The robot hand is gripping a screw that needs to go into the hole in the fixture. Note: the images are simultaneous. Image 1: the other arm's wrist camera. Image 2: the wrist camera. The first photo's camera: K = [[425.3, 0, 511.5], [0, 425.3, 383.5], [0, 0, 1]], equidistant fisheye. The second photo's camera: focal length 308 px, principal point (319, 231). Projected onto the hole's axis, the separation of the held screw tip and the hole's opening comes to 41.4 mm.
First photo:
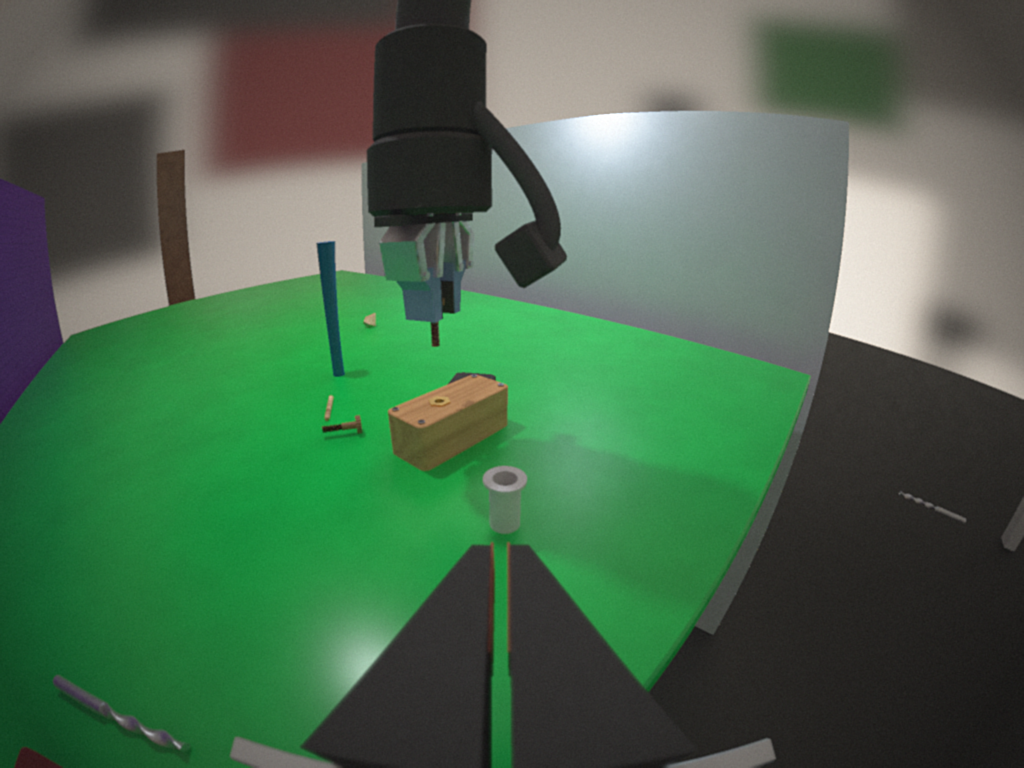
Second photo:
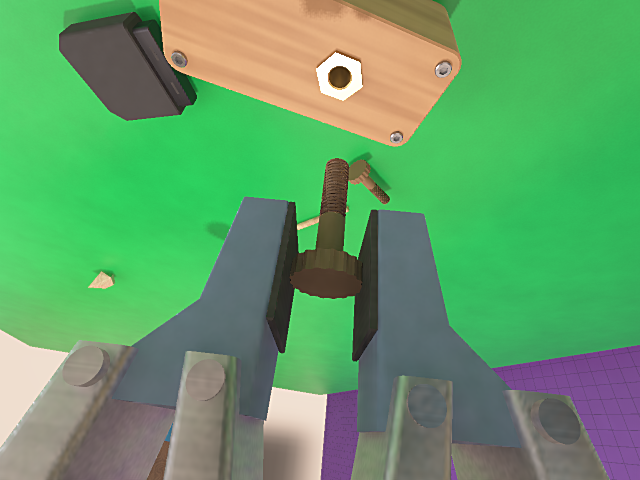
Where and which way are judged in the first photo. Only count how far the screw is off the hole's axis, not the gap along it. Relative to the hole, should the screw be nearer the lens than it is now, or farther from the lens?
Farther
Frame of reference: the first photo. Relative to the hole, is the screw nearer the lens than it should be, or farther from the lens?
Nearer
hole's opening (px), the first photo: (439, 400)
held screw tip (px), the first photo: (435, 345)
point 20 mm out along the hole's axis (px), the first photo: (437, 374)
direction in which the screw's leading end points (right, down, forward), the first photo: [0.00, 0.92, 0.39]
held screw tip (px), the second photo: (337, 166)
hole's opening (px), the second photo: (339, 78)
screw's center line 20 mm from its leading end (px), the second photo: (330, 233)
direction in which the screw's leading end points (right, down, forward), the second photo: [0.10, -0.83, 0.55]
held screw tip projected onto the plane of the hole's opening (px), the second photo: (346, 76)
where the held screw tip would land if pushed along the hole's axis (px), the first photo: (438, 401)
